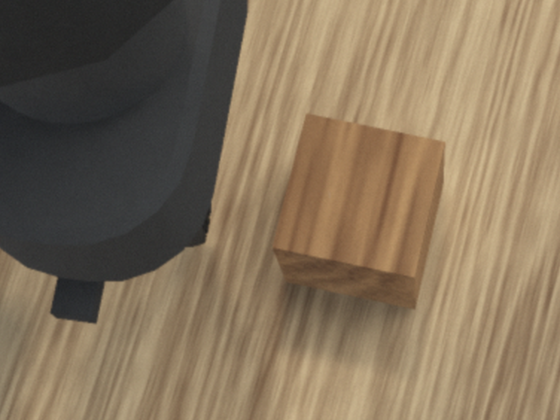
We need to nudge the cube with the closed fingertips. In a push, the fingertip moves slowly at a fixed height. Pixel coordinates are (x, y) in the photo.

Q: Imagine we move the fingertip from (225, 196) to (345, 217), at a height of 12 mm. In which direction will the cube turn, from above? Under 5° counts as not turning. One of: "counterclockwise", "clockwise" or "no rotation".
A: no rotation
